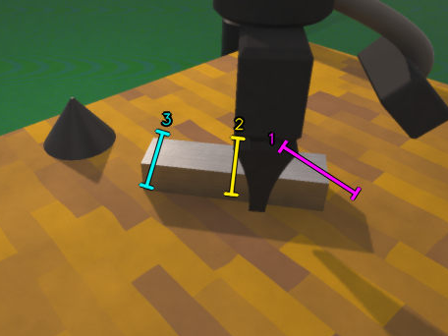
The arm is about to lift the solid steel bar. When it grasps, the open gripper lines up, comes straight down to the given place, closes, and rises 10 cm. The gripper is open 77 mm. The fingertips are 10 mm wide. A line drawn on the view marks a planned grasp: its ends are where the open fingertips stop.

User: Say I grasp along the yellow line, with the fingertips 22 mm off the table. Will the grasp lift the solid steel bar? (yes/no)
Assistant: yes
